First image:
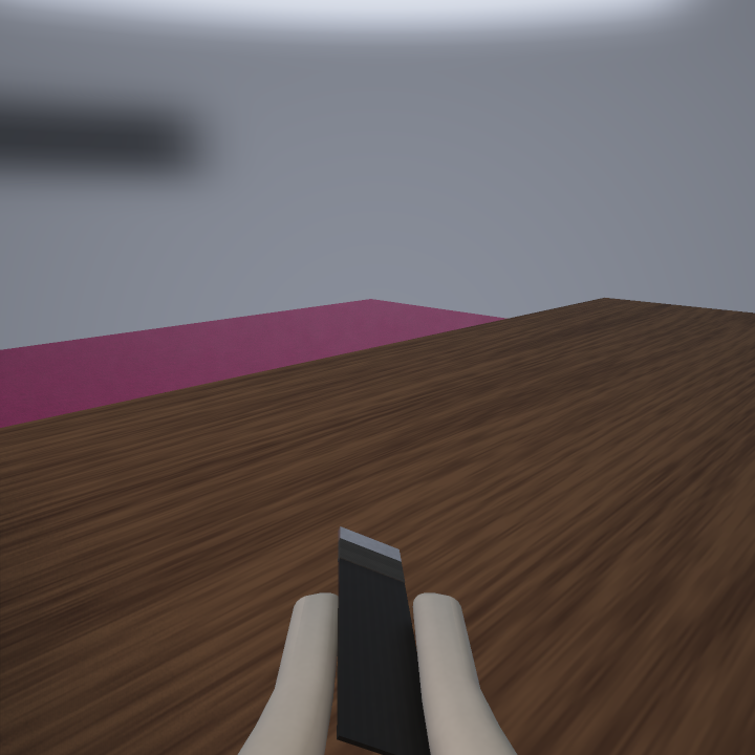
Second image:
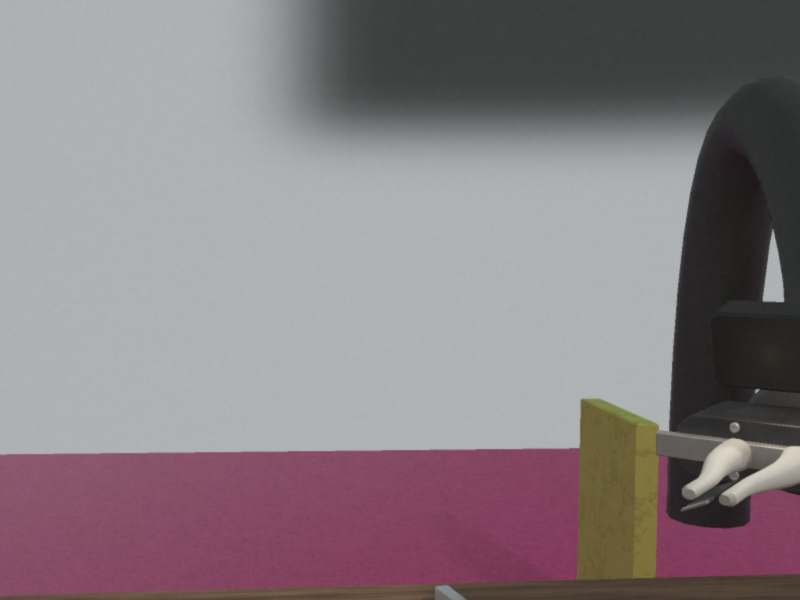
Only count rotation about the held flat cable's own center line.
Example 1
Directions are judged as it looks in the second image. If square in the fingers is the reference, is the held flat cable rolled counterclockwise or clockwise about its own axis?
Counterclockwise

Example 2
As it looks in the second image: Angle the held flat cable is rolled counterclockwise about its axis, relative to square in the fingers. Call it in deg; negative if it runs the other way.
25

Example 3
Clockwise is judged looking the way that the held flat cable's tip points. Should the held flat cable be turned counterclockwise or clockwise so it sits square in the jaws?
Counterclockwise

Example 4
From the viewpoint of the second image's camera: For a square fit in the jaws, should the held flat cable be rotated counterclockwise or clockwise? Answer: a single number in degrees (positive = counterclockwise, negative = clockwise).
-25
